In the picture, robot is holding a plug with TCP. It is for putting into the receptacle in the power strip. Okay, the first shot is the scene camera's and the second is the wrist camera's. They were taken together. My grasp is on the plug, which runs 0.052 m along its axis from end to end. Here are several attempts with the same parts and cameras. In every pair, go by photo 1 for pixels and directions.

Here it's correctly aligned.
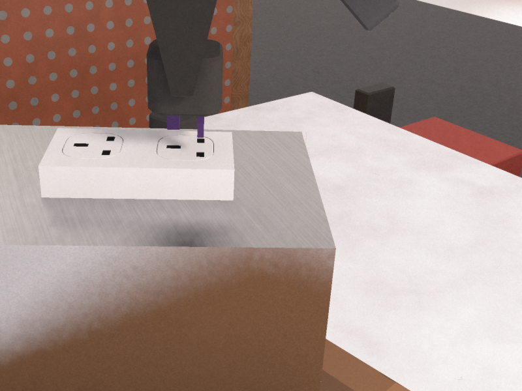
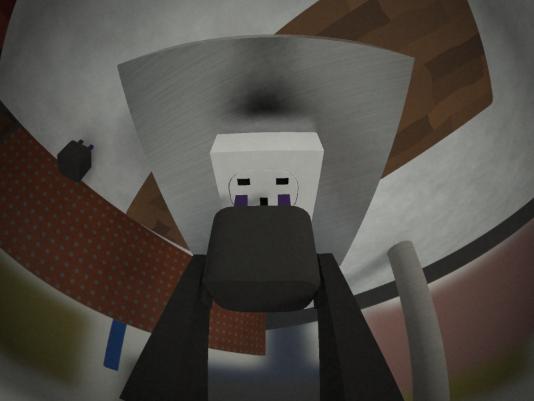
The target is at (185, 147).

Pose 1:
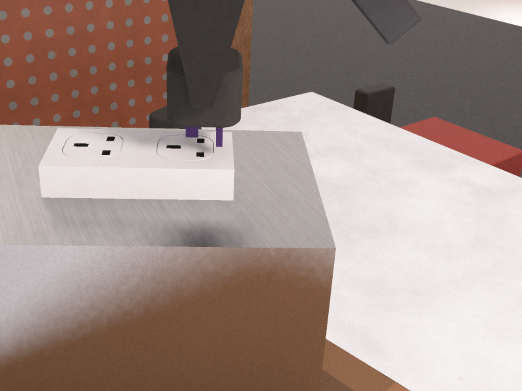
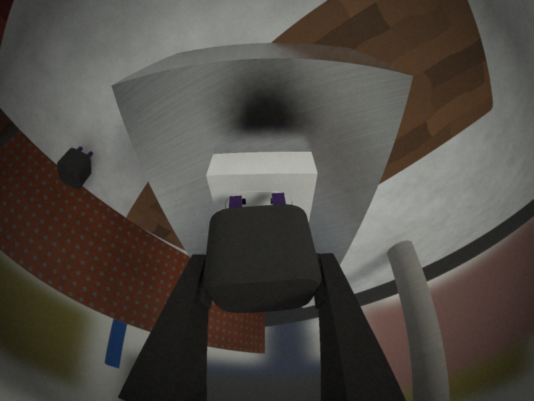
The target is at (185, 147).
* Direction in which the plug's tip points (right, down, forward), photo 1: [-0.06, 0.85, 0.52]

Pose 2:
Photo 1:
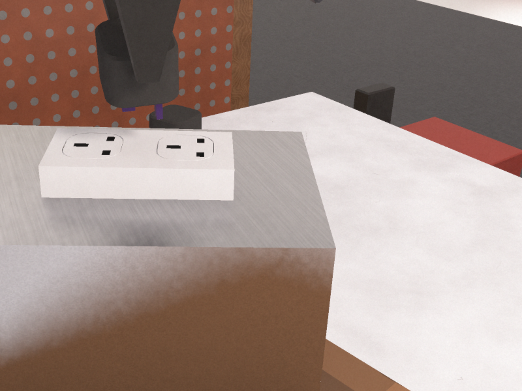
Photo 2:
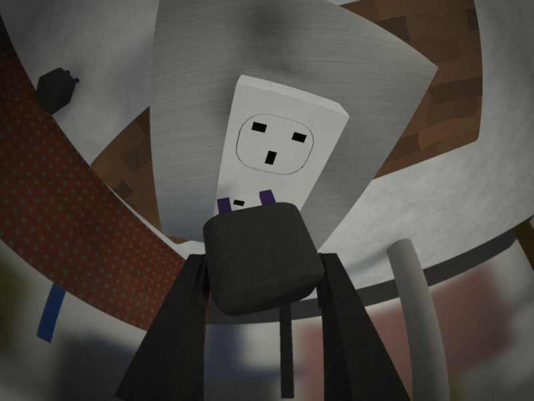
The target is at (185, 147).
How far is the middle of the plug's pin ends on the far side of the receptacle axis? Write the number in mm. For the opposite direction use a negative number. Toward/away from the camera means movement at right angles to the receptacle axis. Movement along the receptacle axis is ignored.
10.6
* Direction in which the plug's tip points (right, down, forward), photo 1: [-0.07, 0.73, 0.68]

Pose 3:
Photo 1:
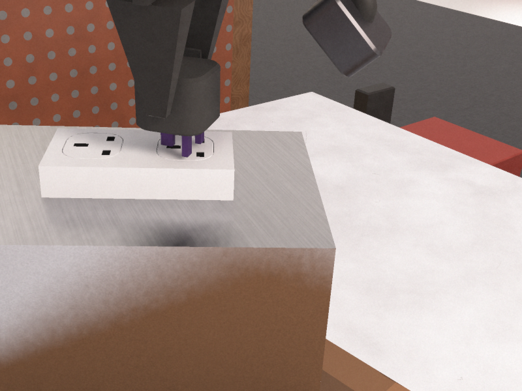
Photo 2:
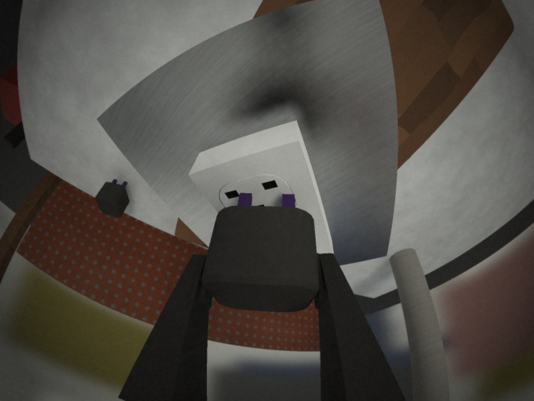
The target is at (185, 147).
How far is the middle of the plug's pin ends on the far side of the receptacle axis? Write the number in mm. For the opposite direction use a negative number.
-4.7
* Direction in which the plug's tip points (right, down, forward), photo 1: [-0.04, 0.89, 0.45]

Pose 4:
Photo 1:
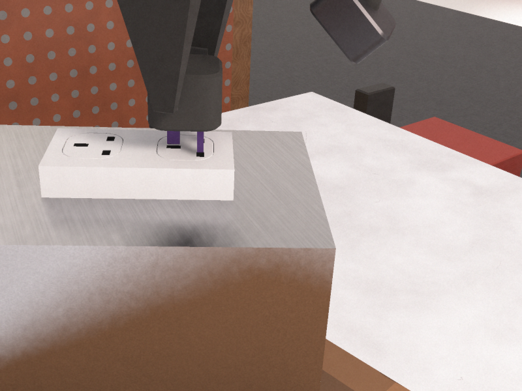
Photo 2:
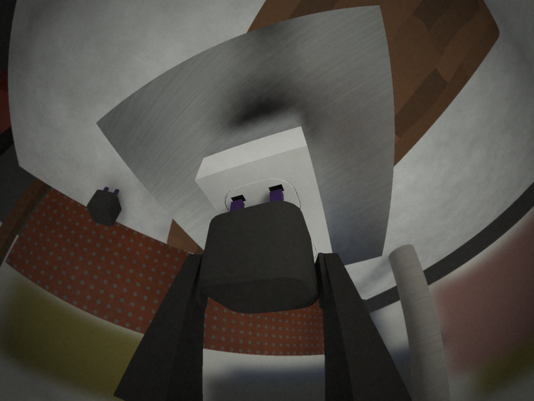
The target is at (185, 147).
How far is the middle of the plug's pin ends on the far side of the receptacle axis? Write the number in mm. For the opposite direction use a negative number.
0.0
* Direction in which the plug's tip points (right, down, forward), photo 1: [-0.05, 0.89, 0.45]
